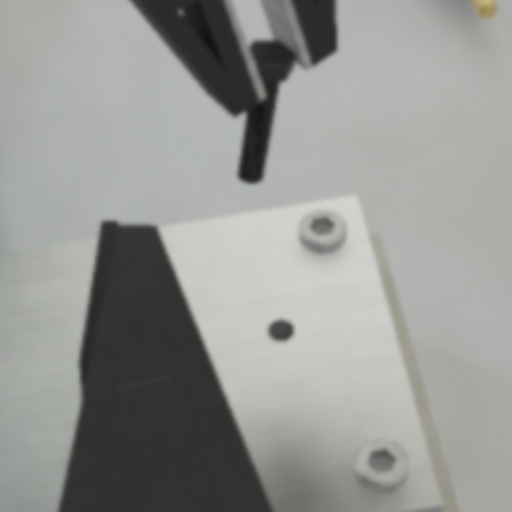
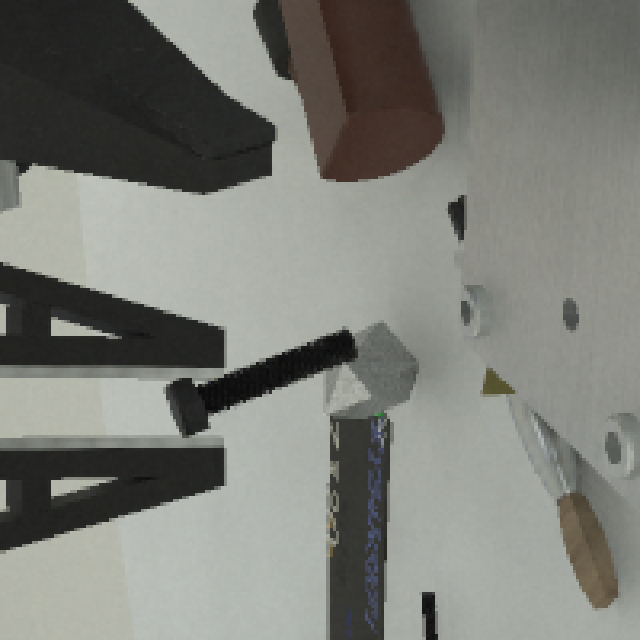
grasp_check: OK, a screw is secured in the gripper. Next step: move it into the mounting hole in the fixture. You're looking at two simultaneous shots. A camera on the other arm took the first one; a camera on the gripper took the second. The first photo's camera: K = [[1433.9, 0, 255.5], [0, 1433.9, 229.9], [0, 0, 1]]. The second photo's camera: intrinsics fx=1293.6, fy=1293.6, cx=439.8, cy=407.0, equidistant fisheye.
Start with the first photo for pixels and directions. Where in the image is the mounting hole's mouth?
(281, 330)
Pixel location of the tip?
(250, 176)
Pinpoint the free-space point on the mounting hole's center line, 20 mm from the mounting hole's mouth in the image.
(272, 222)
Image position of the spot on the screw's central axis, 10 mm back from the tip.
(262, 102)
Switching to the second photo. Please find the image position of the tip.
(351, 343)
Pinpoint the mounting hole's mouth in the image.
(570, 314)
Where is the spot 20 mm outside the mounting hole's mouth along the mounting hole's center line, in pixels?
(373, 338)
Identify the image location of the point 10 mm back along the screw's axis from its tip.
(245, 384)
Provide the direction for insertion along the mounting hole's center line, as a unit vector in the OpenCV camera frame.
[0.93, -0.13, 0.35]
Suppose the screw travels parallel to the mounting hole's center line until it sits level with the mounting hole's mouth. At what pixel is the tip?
(591, 314)
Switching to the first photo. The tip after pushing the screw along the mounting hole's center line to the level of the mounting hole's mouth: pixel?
(262, 306)
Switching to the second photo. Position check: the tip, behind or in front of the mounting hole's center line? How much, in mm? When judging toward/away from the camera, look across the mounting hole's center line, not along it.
4.3 mm in front
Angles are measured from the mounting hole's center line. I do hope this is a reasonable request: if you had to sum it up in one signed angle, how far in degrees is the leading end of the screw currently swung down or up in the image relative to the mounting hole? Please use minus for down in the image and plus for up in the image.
+13°
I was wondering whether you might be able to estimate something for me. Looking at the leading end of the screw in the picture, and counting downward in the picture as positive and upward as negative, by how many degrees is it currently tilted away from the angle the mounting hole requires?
-13°
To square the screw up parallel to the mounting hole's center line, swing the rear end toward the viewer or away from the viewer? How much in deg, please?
1° away
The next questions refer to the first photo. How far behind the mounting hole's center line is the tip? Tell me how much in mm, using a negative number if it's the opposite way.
+3.8
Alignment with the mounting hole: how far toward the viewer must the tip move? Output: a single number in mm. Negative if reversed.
+3.8
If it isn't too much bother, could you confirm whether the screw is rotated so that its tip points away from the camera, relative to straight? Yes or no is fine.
No
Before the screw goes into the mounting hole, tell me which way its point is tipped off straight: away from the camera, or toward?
Toward
